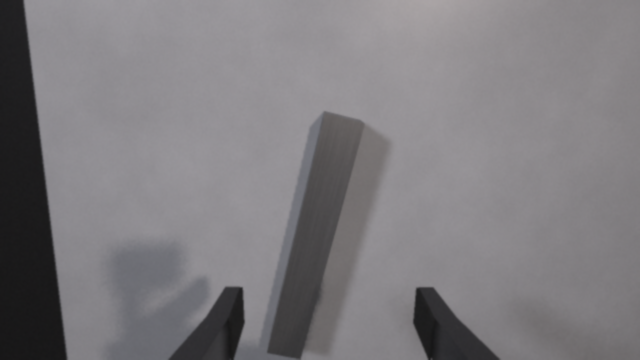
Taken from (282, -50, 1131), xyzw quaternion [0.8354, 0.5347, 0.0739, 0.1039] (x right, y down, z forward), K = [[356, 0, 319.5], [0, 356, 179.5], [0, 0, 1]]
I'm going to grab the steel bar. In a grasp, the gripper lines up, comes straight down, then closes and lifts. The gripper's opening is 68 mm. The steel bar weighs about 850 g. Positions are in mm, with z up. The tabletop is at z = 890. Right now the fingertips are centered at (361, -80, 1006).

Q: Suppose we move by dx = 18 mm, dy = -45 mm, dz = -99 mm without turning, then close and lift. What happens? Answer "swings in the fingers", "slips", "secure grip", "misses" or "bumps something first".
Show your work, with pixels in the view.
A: Open fingertips: (225, 264) and (324, 264)
Their height above the table: 16 mm
Way in: a finger hits the steel bar at (325, 260).
Answer: bumps something first

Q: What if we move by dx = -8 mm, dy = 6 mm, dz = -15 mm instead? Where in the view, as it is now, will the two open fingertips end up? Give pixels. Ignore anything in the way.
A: (254, 265) and (410, 265)

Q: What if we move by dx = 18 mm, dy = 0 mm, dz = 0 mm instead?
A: (264, 339) and (429, 339)
